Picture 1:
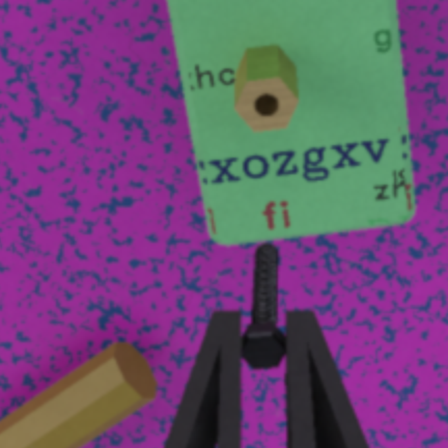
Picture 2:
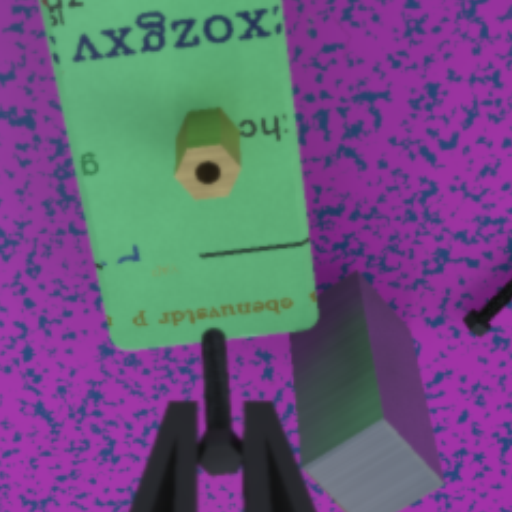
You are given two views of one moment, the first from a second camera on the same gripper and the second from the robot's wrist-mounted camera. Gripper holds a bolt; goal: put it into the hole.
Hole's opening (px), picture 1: (266, 105)
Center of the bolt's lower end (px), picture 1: (266, 252)
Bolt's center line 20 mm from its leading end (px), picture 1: (263, 343)
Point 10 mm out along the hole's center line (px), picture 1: (267, 135)
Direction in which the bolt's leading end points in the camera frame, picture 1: [0.03, -0.44, 0.90]
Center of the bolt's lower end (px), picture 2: (213, 337)
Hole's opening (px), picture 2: (207, 172)
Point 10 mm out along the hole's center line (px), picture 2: (208, 206)
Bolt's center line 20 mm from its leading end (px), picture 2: (220, 449)
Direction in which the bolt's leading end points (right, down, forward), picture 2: [-0.03, -0.55, 0.83]
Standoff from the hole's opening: 42 mm
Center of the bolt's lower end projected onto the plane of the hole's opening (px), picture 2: (211, 172)
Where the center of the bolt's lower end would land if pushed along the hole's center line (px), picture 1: (263, 105)
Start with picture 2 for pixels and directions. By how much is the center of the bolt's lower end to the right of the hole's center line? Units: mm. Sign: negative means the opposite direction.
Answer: +1
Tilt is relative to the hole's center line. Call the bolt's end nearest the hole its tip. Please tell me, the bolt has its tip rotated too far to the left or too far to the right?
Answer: Too far to the left.
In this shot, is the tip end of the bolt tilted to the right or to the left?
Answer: It's tilted to the left.
